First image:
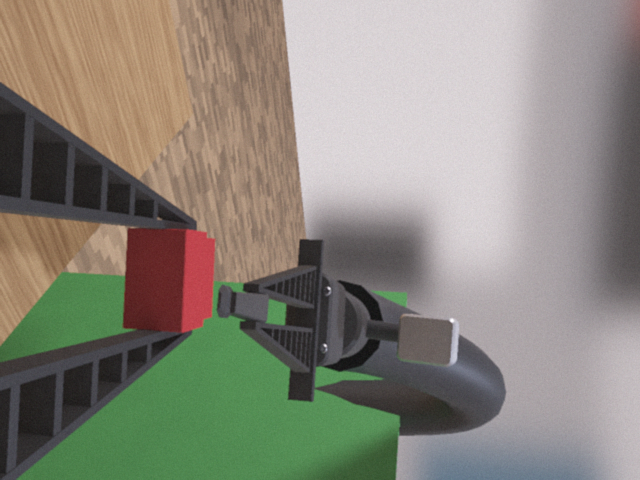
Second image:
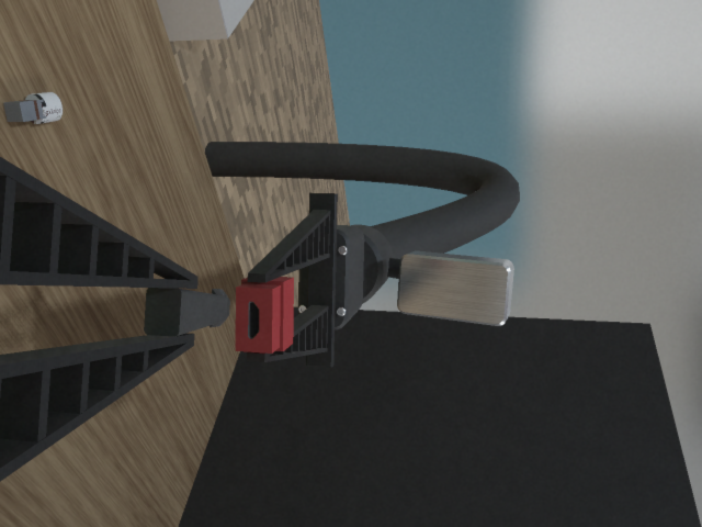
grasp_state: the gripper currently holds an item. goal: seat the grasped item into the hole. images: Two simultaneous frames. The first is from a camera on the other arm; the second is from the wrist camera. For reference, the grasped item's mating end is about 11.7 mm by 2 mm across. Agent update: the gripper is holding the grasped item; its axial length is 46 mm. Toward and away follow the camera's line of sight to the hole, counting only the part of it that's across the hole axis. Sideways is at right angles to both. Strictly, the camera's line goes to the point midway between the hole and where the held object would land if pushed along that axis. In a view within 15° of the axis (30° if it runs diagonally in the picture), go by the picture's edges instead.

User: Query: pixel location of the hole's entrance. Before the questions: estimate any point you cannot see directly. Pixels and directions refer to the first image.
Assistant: [191, 276]
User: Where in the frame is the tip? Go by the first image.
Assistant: [219, 300]
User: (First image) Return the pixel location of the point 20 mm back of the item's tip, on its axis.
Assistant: [238, 304]
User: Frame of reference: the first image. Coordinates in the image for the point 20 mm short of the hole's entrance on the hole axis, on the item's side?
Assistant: [216, 274]
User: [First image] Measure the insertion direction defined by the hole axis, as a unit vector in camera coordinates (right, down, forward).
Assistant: [-0.18, -0.03, -0.98]
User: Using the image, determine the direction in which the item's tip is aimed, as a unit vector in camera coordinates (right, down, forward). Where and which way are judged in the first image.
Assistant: [-0.18, -0.18, -0.97]
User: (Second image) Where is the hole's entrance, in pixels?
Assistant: [253, 320]
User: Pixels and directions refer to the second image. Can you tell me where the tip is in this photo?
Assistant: [228, 307]
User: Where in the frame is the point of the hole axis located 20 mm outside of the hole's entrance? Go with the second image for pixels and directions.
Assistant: [234, 331]
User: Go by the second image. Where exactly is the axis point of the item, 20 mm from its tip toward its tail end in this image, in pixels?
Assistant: [203, 309]
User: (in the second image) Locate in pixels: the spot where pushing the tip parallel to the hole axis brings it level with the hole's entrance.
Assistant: [253, 296]
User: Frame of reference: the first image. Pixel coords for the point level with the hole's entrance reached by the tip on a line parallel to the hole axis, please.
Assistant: [189, 306]
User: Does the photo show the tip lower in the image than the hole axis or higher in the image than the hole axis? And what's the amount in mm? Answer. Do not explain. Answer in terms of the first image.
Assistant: 8.7 mm lower
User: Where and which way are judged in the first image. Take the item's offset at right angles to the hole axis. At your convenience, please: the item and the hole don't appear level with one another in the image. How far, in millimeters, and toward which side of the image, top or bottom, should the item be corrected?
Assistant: Toward the top, 8.7 mm
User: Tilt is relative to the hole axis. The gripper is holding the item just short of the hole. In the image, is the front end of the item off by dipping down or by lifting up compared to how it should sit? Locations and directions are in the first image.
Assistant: up
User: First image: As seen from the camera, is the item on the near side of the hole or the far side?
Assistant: far
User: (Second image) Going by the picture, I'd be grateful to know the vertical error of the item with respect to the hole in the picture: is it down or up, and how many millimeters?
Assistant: Up, 7.9 mm
